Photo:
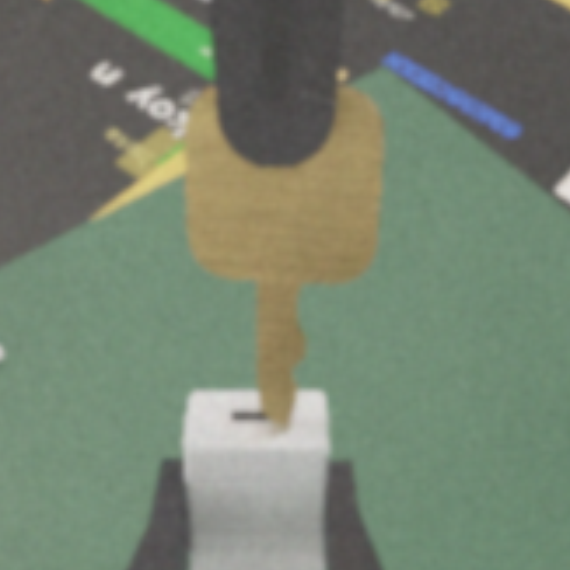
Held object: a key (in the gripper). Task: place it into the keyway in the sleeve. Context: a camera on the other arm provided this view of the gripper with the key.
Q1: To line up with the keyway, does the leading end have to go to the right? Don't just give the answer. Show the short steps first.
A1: Leading end at (282, 421), keyway at (256, 416)
Gap along the axis ≈ 0.2 mm
Pushed straight in, it lands at (282, 422)
Its miss has a component of 25.6 px to the right
Scale that way ≈ 6.74 px/mm
Offset = 25.6 / 6.74 = 3.8 mm
=> no

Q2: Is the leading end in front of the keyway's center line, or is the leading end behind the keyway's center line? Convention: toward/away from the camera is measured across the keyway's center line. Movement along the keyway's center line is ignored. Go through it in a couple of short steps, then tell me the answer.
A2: Leading end at (282, 421), keyway at (256, 416)
Gap along the axis ≈ 0.2 mm
Pushed straight in, it lands at (282, 422)
Its miss has a component of 6.1 px toward the viewer
Scale that way ≈ 3.48 px/mm
Offset = 6.1 / 3.48 = 1.8 mm
=> in front

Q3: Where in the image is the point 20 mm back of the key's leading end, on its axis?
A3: (282, 296)

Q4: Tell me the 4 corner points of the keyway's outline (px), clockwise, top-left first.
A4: (231, 411), (282, 411), (282, 421), (230, 421)

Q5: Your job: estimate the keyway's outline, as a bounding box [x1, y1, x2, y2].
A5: [230, 411, 282, 421]

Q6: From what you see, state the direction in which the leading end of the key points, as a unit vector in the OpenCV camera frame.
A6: [0.01, 0.82, 0.57]

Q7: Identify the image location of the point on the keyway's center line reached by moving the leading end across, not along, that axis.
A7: (256, 415)

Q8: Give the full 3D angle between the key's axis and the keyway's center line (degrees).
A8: 0°
